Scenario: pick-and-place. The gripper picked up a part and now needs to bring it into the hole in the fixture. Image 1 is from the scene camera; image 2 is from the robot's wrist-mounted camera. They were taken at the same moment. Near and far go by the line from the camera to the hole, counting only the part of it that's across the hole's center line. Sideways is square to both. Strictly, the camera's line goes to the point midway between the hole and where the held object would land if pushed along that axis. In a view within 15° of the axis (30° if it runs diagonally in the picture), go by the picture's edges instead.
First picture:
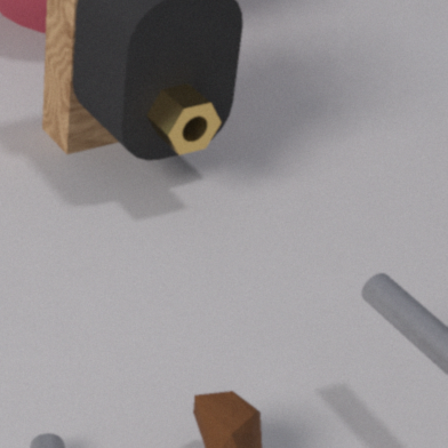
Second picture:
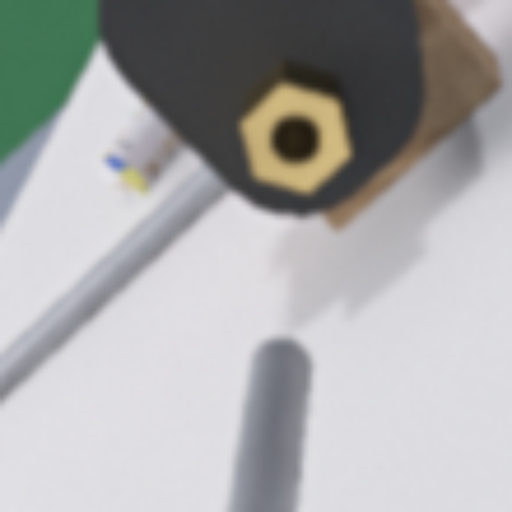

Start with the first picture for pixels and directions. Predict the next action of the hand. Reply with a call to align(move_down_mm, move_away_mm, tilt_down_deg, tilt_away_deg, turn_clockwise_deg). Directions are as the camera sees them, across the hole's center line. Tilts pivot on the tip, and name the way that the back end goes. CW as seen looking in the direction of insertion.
align(0.4, 0.4, 0, 2, 0)
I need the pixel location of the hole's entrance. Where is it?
(194, 129)
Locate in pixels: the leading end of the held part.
(375, 287)
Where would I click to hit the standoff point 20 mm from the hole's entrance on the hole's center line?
(244, 173)
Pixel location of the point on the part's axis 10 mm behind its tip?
(409, 317)
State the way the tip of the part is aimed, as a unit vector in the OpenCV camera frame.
[-0.38, -0.48, 0.79]
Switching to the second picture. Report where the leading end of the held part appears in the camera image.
(281, 366)
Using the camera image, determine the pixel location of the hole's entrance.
(295, 139)
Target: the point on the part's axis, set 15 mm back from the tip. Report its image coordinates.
(271, 437)
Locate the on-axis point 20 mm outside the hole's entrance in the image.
(293, 201)
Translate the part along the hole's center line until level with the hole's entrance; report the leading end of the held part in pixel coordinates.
(292, 136)
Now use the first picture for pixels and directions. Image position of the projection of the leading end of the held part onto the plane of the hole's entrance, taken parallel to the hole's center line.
(195, 126)
